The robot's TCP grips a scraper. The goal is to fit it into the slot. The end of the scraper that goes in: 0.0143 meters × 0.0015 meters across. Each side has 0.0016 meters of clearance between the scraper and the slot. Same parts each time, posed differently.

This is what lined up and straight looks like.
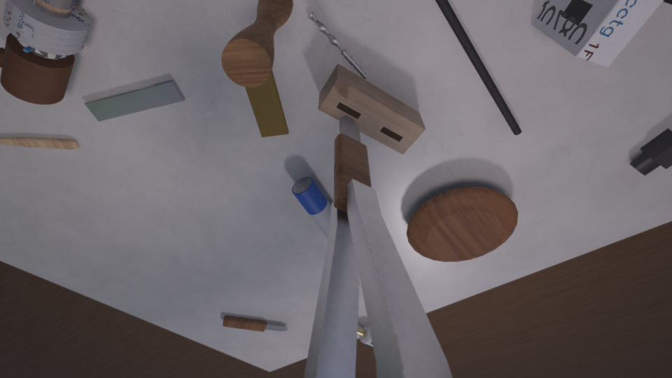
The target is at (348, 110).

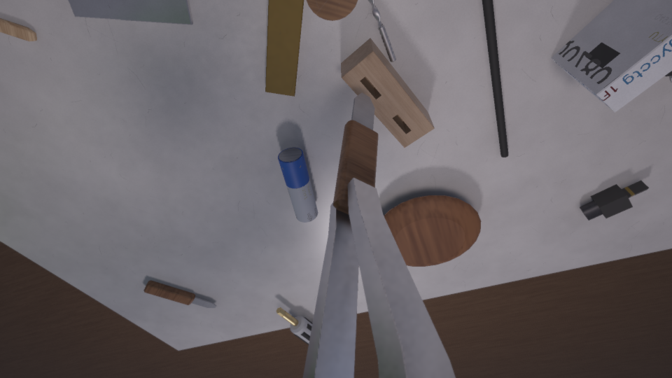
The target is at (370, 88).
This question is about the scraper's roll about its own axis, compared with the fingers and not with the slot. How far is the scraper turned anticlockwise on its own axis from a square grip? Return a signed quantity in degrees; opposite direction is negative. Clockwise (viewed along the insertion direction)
0
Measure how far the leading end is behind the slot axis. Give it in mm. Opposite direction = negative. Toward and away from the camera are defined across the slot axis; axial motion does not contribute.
-3.0
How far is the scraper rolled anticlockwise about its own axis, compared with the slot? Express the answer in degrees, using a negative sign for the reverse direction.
18
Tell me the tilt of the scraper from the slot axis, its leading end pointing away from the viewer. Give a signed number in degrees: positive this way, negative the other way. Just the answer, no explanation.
-11
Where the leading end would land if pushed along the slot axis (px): (364, 85)
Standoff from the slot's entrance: 14.1 mm

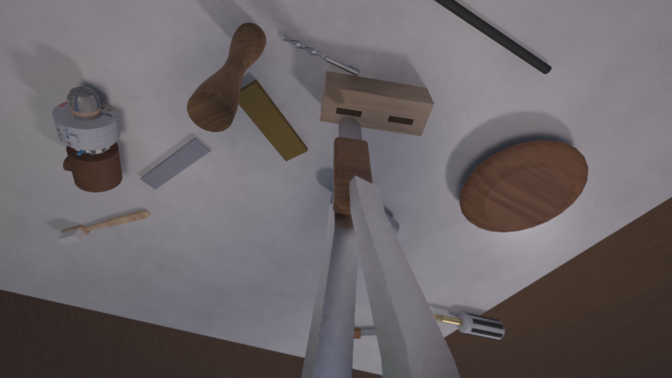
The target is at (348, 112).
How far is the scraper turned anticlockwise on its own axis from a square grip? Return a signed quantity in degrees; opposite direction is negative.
21
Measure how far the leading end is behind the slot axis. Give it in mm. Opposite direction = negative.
-0.1
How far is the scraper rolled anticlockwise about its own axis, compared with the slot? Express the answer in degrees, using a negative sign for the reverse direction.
0
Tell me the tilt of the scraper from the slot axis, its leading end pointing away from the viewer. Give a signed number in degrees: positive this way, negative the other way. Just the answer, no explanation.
0
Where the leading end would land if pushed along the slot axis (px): (348, 112)
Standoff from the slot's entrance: 6.8 mm

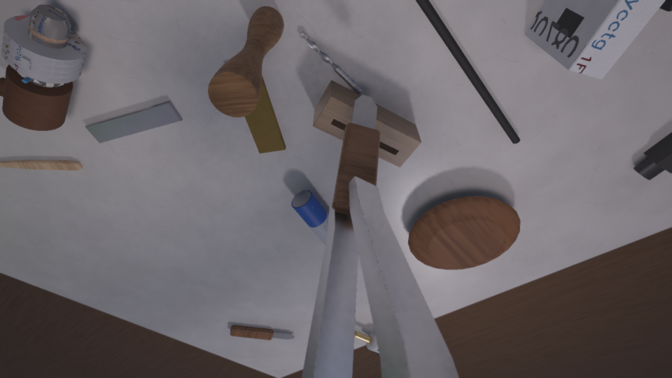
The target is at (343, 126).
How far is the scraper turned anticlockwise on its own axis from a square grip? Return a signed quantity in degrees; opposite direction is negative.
16
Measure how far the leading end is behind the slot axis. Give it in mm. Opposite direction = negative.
-22.8
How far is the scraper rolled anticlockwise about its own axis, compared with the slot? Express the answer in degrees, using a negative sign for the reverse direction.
14
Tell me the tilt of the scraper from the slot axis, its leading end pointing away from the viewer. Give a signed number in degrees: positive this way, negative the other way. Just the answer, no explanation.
-11
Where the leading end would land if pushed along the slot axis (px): (366, 93)
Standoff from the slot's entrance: 4.1 mm

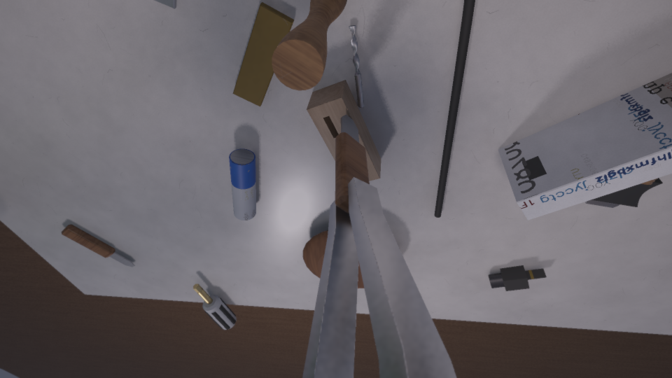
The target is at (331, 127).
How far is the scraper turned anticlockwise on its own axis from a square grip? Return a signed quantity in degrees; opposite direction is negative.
-11
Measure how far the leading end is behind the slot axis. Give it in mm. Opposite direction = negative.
-10.7
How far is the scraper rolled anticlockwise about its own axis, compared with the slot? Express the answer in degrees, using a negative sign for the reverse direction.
23
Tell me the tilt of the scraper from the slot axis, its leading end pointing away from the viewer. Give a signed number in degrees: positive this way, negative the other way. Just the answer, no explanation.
4
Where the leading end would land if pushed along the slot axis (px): (349, 117)
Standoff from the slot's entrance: 0.4 mm

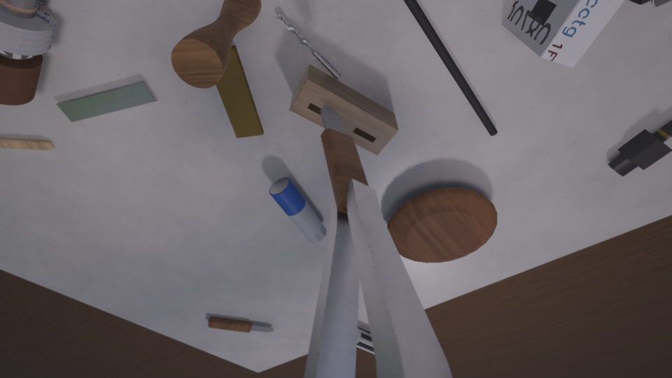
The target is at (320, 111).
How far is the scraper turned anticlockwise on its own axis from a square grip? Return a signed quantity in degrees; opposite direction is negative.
0
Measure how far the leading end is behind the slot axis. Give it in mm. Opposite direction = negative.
-8.9
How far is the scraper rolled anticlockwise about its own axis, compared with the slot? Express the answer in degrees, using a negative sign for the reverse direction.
0
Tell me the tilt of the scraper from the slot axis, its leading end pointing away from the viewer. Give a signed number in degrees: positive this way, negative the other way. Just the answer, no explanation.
-6
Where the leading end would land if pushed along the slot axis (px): (328, 99)
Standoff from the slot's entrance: 8.9 mm

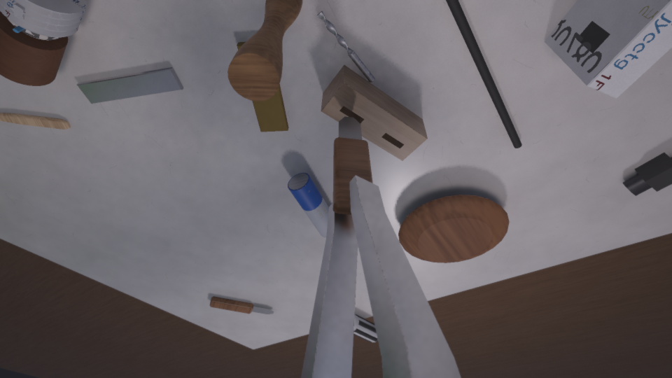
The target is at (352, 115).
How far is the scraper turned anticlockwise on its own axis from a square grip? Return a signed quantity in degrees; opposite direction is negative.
24
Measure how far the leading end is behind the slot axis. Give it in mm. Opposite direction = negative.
-0.1
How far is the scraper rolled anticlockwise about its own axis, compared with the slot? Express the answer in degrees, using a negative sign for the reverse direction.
28
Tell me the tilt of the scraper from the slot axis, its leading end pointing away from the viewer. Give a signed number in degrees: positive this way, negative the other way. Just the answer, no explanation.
4
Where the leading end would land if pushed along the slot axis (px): (349, 115)
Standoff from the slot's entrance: 2.9 mm
